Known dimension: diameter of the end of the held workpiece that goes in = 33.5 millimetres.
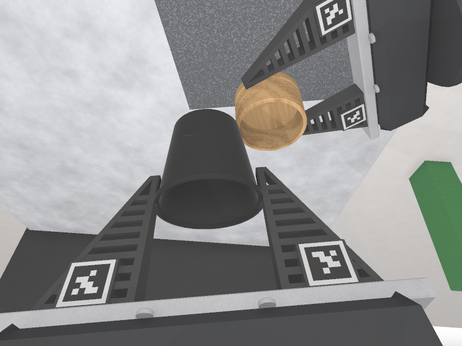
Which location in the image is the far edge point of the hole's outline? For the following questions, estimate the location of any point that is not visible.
(270, 148)
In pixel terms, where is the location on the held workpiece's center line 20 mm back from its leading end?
(207, 164)
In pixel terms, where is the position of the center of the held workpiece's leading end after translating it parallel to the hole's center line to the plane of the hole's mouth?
(207, 115)
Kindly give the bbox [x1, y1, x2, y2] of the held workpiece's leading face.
[173, 108, 239, 152]
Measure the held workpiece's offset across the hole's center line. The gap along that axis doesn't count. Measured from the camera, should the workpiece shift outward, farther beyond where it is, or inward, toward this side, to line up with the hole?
Outward
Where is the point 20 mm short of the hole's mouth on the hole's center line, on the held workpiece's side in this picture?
(275, 153)
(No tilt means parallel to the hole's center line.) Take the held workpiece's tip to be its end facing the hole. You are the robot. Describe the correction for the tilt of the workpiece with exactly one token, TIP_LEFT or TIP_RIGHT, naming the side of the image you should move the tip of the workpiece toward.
TIP_RIGHT
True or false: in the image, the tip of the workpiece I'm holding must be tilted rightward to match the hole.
True
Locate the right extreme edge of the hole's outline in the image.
(303, 125)
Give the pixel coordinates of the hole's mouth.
(271, 127)
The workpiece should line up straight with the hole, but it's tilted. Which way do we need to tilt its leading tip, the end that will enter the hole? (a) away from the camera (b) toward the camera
a
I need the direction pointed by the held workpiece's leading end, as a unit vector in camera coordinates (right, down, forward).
[-0.07, -0.83, 0.55]
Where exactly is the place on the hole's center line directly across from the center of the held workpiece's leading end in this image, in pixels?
(273, 144)
